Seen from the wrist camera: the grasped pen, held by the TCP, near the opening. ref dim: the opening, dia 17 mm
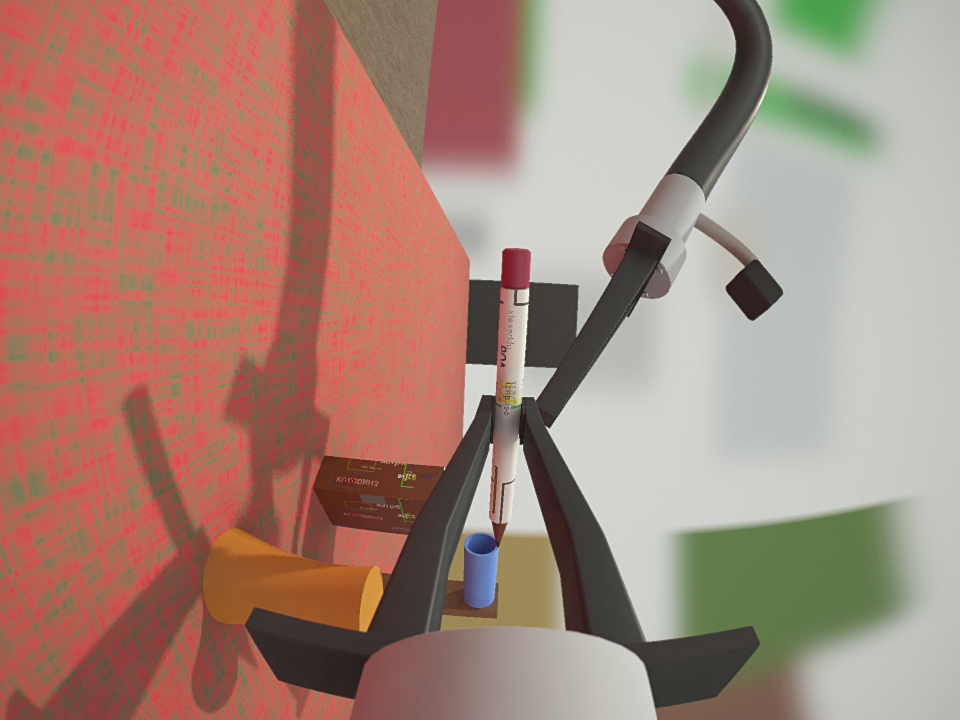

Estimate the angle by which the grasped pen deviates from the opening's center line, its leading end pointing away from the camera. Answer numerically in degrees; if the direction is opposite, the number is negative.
-0.4
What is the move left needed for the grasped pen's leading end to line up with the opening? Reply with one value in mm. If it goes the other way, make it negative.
9
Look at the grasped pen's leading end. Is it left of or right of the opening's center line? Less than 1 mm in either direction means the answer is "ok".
Right
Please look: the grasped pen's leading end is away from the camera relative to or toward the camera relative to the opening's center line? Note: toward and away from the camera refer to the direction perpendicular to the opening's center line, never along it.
Toward
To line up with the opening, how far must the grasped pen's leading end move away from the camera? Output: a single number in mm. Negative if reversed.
16
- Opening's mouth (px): x=481, y=543
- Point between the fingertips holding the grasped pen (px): x=507, y=411
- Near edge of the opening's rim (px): x=480, y=554
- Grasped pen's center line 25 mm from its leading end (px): x=500, y=511
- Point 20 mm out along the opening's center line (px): x=482, y=518
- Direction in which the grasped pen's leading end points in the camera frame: [-0.03, 0.94, 0.34]
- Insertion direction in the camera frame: [-0.03, 0.94, 0.35]
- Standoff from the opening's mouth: 15 mm
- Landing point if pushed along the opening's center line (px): x=496, y=565
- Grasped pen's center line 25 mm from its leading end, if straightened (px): x=500, y=511
